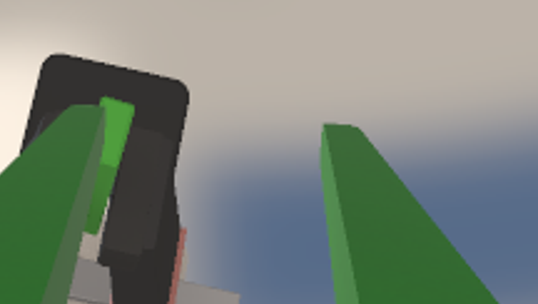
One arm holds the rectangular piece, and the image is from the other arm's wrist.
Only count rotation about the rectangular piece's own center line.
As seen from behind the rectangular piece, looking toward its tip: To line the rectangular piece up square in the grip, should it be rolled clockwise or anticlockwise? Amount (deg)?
4° clockwise
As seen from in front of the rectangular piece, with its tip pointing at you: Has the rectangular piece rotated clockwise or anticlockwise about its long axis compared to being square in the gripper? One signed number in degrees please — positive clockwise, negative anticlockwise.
4
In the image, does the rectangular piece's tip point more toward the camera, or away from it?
toward
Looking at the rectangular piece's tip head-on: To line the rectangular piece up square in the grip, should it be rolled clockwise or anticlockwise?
anticlockwise
